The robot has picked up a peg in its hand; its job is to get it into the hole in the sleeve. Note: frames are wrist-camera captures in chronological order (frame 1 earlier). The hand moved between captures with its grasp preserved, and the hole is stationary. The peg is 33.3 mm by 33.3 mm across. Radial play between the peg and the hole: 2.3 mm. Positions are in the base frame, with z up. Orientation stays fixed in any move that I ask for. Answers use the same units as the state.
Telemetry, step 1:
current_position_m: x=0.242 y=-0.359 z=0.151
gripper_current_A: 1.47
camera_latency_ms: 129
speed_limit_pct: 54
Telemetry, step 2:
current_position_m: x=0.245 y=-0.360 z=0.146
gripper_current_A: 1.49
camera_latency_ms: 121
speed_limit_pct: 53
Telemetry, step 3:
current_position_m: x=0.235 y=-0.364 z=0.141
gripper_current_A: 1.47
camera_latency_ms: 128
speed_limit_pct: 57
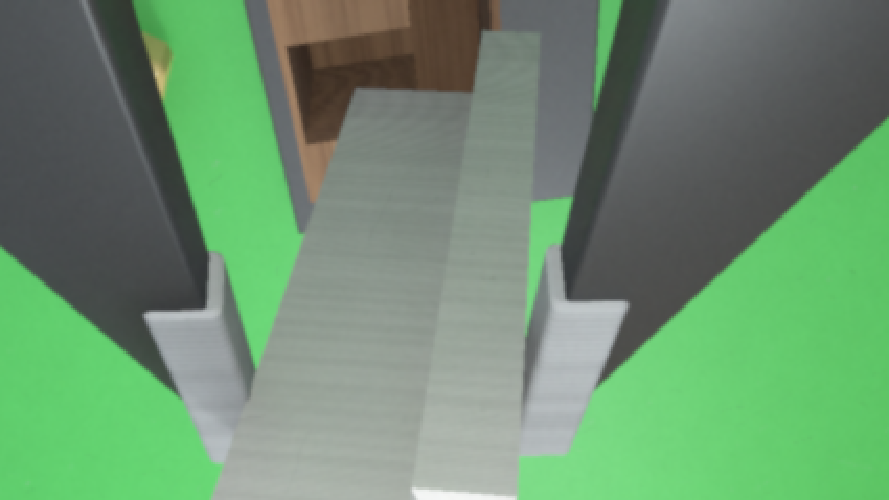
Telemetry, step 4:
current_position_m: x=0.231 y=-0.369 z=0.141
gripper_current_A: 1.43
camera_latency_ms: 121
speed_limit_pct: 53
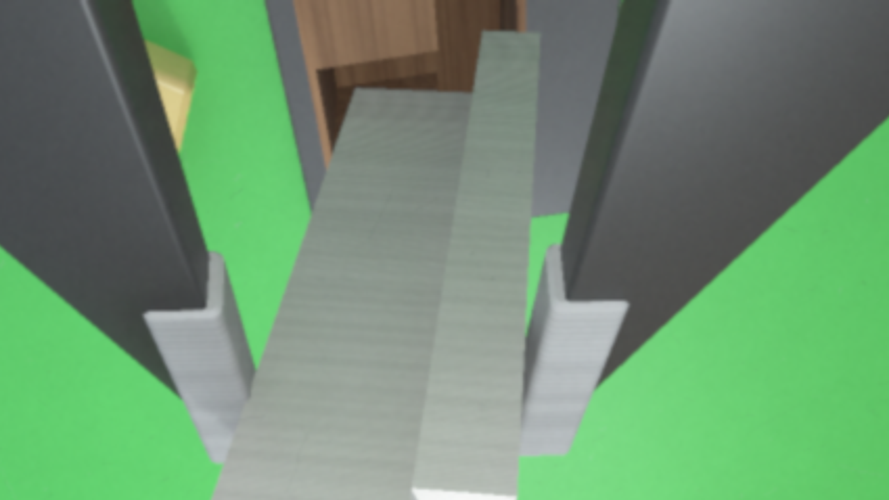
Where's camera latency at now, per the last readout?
121 ms
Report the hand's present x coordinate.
0.231
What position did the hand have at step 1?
x=0.242 y=-0.359 z=0.151
